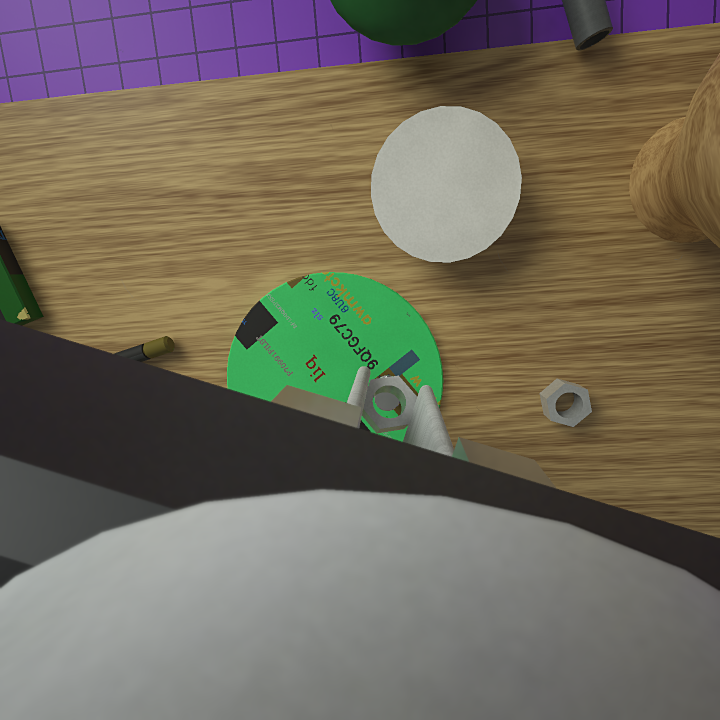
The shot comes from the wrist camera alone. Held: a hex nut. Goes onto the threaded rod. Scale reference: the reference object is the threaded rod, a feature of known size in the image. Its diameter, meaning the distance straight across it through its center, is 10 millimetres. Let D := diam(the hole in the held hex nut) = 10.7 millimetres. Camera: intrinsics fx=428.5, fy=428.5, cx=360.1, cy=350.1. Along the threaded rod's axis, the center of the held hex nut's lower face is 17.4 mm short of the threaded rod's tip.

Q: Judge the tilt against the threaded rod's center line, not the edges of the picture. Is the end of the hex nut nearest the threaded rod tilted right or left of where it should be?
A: left
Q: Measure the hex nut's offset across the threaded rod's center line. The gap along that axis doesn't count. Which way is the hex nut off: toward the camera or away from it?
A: Toward the camera, 2.0 mm.
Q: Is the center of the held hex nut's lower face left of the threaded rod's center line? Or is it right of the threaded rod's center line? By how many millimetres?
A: left, 0.4 mm
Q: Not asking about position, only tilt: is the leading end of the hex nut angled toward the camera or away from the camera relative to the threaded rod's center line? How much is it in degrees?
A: away, 31°
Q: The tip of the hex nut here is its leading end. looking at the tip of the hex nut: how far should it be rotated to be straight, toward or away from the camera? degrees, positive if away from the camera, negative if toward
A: -31°
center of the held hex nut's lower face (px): (385, 407)
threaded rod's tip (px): (387, 399)
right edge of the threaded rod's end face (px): (400, 399)
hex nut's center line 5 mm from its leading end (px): (387, 404)
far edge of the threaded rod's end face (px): (386, 411)
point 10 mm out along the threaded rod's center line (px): (386, 406)
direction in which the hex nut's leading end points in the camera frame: [-0.09, 0.36, 0.93]
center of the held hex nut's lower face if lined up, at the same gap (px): (386, 413)
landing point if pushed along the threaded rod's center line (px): (386, 393)
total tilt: 32°
